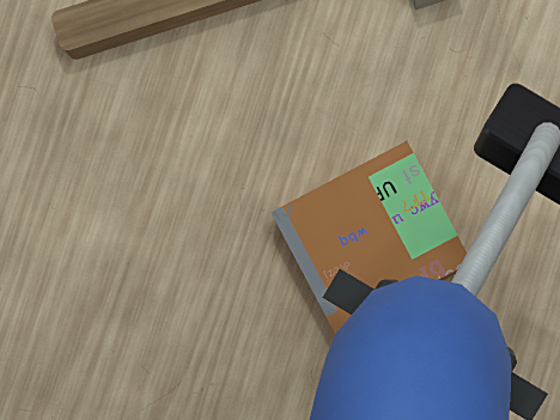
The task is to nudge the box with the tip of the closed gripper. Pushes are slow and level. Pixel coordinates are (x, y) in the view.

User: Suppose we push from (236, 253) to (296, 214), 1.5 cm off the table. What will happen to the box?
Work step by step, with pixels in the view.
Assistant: In the view, it goes mostly right.
The center of mass is at (371, 239).
The push's line passes above the center of mass.
Pushing right, above the center of mass, turns it clockwise.
Answer: It slides, and turns clockwise by about 10° (seen from above).
